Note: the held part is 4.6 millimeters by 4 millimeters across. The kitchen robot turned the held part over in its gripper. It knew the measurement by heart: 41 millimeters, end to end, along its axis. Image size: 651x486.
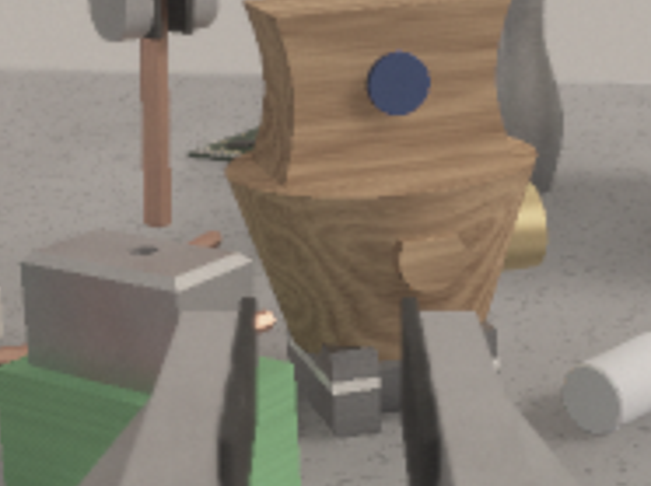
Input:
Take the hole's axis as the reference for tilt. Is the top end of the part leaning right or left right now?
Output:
Right

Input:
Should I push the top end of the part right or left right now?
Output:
Left

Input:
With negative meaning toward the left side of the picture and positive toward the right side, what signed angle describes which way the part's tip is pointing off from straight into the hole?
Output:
-3°

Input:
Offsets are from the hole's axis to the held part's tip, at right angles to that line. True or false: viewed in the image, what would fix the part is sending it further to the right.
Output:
False

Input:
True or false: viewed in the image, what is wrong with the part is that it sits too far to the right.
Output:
True
